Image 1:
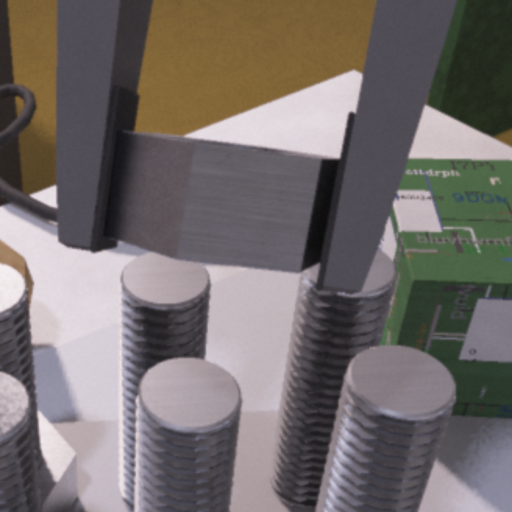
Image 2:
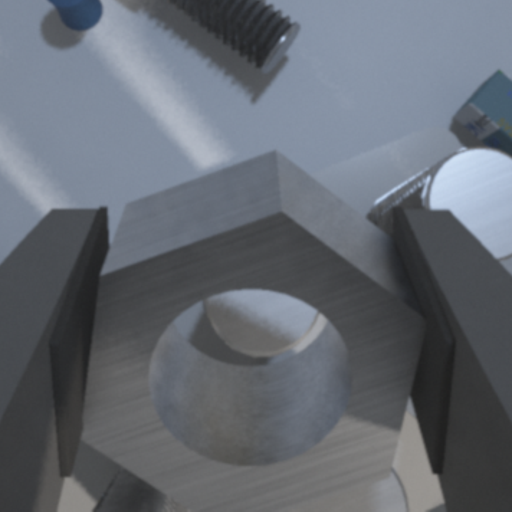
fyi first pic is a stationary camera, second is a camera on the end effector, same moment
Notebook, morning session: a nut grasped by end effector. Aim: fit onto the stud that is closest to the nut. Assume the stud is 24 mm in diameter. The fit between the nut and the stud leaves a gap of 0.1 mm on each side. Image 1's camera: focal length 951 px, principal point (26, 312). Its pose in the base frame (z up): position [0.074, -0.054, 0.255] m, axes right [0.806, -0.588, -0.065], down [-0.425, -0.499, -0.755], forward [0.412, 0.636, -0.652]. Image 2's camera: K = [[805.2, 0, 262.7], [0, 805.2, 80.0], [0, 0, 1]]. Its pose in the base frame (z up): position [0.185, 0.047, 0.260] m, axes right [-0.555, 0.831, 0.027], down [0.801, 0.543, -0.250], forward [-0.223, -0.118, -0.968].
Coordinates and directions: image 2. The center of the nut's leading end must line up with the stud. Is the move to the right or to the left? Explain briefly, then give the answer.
Leading end at (250, 292), stud at (263, 292)
Gap along the axis ≈ 40.8 mm
Pushed straight on, it lands at (248, 291)
Its miss has a component of 15.4 px to the left
Scale that way ≈ 5.19 px/mm
Offset = 15.4 / 5.19 = 3.0 mm
=> right
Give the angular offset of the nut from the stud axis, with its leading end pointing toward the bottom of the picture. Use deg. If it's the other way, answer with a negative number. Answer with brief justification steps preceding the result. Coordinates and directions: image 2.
Leading end at (250, 292)
20 mm back along its center line: (250, 378)
If it were straight, that would be at (252, 293)
The difference has a component of 86.6 px toward the bottom of the picture
At about 8.75 px/mm, that's 86.6 / 8.75 = 9.9 mm
Its rear end leans asin(9.9 / 20) = 30° that way, so its leading end points toward the top of the picture
=> -30
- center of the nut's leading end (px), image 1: (213, 249)
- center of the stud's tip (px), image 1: (189, 390)
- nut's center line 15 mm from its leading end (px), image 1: (226, 172)
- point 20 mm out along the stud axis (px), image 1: (193, 324)
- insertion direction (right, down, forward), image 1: [0.06, 0.76, 0.65]
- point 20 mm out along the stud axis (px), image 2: (266, 293)
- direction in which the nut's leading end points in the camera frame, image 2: [-0.02, -0.26, 0.97]
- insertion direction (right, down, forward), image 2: [-0.03, 0.25, 0.97]
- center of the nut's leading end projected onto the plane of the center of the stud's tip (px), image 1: (202, 394)
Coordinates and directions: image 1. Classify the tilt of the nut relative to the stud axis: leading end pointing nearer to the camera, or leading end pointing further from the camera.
nearer
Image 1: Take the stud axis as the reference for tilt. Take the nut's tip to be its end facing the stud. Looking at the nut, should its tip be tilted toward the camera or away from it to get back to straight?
away
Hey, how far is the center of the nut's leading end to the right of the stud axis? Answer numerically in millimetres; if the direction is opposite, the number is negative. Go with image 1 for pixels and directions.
2.9
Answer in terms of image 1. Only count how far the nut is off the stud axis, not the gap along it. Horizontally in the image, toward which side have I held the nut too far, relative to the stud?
The right.
